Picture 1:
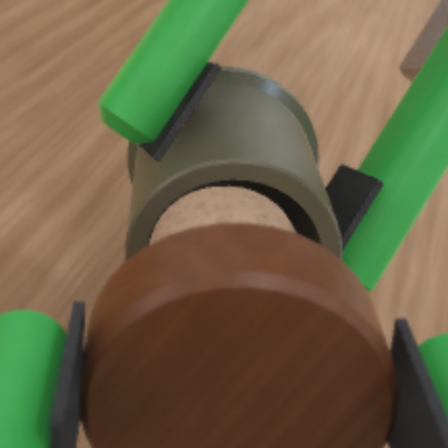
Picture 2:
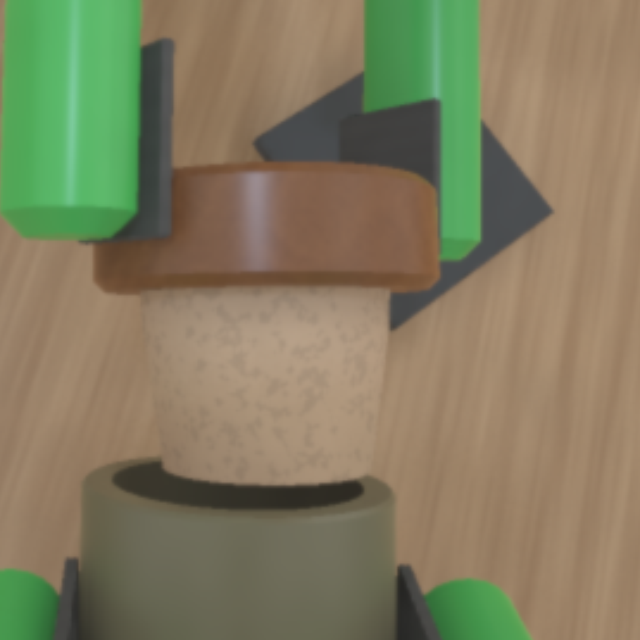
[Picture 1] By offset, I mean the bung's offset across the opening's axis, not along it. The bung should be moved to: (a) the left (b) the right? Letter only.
b

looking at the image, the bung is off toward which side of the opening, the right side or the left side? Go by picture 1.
the left side

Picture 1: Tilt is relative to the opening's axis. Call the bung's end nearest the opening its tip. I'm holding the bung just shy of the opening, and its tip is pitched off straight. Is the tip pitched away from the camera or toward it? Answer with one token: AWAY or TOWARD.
TOWARD

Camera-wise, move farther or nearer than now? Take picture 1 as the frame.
Farther
